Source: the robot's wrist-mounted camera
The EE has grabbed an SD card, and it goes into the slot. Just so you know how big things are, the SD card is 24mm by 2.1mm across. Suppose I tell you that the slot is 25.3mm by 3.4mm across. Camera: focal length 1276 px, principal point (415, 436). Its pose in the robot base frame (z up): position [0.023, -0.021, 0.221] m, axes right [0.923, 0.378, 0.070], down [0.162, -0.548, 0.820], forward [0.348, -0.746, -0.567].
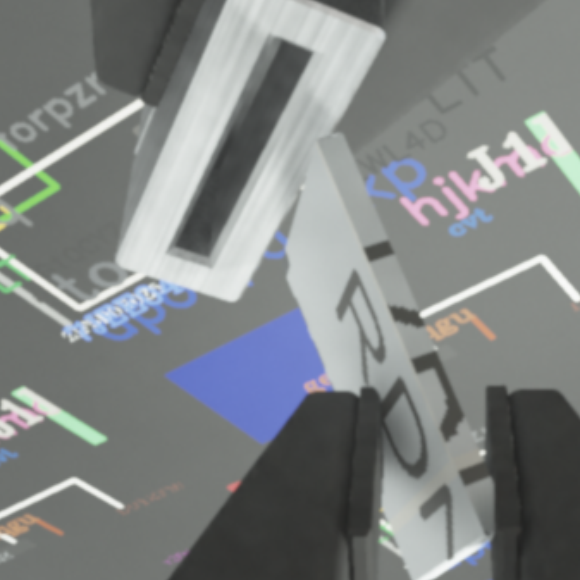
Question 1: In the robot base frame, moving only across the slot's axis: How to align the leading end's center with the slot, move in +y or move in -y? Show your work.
Move right ≈ -6.1 mm, along [0.97, 0.24, 0.06]
Move away from the camera ≈ 0.6 mm, along [0.23, -0.97, 0.03]
y: -6.1 × 0.24 + 0.6 × -0.97 = -2.0 mm
Final answer: -y
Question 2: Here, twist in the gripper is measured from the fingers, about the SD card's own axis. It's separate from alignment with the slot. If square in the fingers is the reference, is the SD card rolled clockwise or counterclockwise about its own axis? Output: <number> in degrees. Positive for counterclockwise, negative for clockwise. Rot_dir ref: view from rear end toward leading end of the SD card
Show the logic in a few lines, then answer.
Across its leading end, its midline runs from (296, 206) to (319, 199)
Square in the fingers, that would run from (296, 208) to (319, 198)
So it's rolled about 14° clockwise
Final answer: -14
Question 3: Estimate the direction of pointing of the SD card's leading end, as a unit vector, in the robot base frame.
[-0.45, 0.24, -0.86]
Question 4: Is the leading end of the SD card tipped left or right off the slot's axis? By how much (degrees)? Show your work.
Leading end at (307, 203)
30 mm back along its center line: (448, 535)
If it were straight, that would be at (291, 503)
The difference has a component of 173.9 px right
At about 13.41 px/mm, that's 173.9 / 13.41 = 13.0 mm
Its rear end leans asin(13.0 / 30) = 26° that way, so its leading end points left
Final answer: Left, 26°
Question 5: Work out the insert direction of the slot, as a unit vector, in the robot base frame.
[0.07, -0.01, -1.00]
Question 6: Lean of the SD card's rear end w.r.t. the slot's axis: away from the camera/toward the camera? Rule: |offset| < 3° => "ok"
Away
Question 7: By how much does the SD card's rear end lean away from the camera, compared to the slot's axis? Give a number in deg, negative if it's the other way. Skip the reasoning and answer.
24
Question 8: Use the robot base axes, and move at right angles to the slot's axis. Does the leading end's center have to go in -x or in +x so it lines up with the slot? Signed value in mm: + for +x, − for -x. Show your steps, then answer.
Move right ≈ -6.1 mm, along [0.97, 0.24, 0.06]
Move away from the camera ≈ 0.6 mm, along [0.23, -0.97, 0.03]
x: -6.1 × 0.97 + 0.6 × 0.23 = -5.8 mm
Final answer: -5.8
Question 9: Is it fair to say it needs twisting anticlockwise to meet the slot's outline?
No
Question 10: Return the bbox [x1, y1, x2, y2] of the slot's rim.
[173, 41, 313, 262]
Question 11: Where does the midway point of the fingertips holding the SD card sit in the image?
(433, 427)
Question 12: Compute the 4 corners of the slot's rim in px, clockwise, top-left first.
(273, 41), (313, 57), (208, 262), (173, 251)
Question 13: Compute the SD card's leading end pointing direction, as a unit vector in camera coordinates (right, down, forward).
[-0.38, -0.91, 0.16]
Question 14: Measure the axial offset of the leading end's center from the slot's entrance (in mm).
4.9 mm
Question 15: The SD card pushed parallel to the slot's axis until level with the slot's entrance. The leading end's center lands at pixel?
(309, 164)
